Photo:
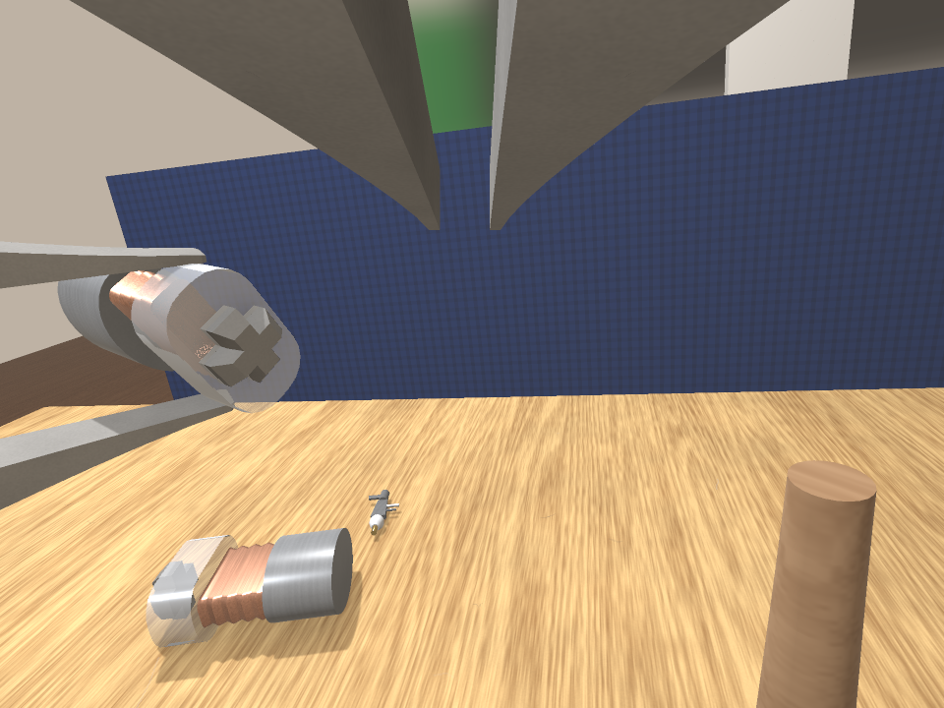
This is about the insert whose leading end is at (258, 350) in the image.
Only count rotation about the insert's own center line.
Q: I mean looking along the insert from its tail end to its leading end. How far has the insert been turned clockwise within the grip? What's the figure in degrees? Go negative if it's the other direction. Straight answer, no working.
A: 30
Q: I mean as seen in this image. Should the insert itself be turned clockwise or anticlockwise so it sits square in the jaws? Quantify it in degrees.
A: 30° clockwise
